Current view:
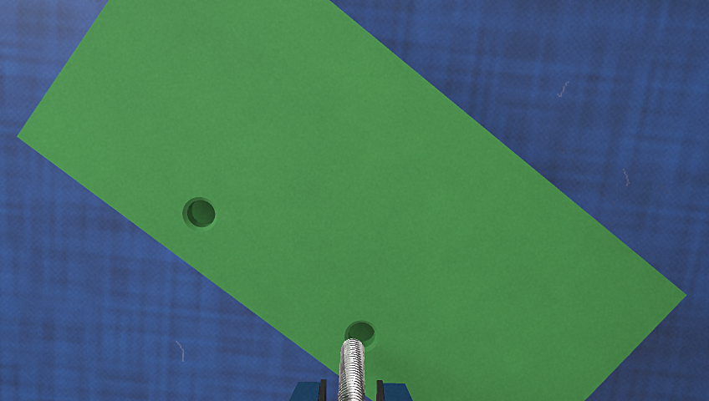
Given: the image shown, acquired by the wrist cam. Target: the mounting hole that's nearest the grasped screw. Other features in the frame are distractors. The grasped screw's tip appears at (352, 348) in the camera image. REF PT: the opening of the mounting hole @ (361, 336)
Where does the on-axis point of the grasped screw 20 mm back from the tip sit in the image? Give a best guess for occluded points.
(351, 390)
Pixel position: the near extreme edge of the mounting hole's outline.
(361, 323)
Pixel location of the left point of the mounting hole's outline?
(348, 336)
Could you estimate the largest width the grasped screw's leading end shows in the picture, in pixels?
23 px
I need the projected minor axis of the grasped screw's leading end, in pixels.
21 px
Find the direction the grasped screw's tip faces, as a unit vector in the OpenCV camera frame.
[0.02, -0.18, 0.98]
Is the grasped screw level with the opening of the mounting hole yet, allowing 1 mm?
No
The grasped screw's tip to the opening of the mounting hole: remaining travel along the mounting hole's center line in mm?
6.9 mm
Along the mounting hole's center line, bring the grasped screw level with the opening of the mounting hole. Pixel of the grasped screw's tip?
(352, 336)
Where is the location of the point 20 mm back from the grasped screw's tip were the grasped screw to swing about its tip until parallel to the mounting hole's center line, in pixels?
(351, 390)
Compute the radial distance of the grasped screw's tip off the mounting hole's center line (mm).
2.3 mm
